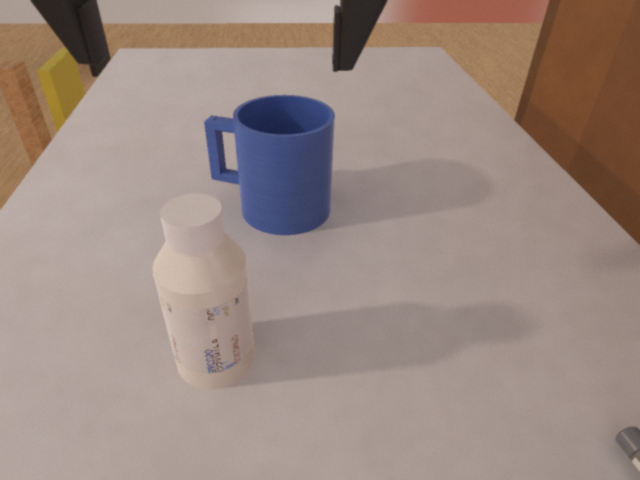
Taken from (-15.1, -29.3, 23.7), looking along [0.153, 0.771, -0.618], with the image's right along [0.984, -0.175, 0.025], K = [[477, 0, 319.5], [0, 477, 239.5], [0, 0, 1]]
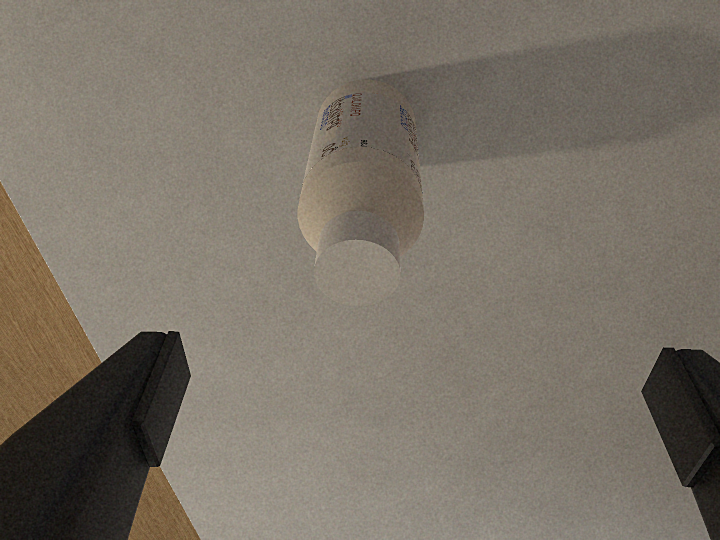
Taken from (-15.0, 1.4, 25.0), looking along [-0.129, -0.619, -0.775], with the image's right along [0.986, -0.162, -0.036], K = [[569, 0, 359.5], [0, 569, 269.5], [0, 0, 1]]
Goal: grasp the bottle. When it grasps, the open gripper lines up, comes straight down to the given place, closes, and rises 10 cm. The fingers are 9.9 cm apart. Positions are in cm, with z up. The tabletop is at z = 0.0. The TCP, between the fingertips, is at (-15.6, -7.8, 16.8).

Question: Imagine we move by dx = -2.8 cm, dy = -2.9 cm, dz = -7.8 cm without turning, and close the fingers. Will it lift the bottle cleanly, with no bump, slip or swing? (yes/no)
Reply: yes
